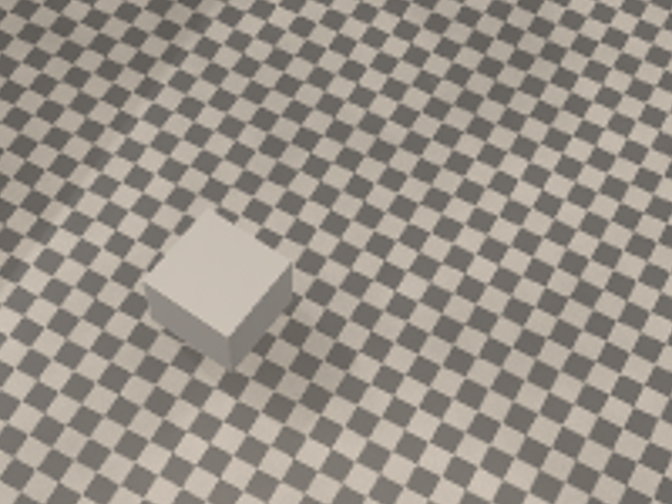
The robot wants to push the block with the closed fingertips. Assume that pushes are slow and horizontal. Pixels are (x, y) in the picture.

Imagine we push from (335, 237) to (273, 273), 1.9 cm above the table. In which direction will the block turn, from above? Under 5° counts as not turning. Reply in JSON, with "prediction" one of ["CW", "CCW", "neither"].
{"prediction": "CW"}
